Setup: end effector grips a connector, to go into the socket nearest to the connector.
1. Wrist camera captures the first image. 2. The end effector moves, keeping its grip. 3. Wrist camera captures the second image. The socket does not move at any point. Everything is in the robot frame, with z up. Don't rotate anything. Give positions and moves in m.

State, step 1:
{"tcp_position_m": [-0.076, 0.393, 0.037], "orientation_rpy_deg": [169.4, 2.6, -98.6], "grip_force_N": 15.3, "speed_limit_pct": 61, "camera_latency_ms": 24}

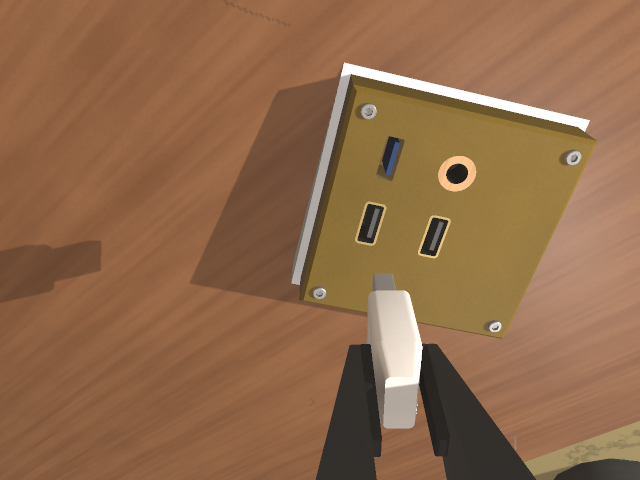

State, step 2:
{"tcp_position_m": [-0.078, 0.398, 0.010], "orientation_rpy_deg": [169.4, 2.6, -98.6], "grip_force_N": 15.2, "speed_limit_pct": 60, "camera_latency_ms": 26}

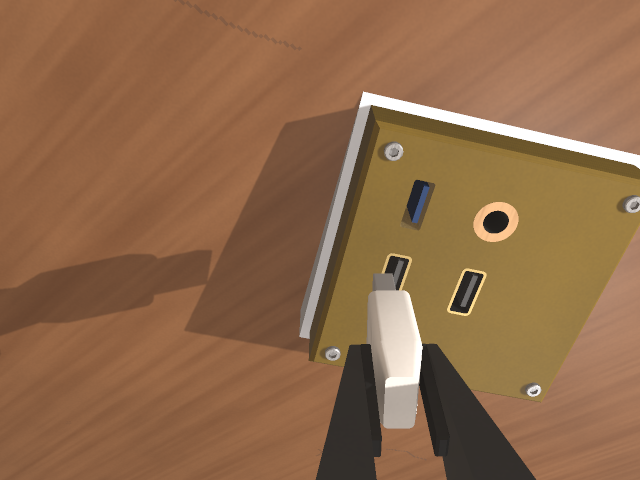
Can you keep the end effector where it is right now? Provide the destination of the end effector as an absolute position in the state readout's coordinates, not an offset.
[-0.078, 0.398, 0.010]
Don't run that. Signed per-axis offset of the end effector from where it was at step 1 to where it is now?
[-0.002, 0.005, -0.027]
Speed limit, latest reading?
60%
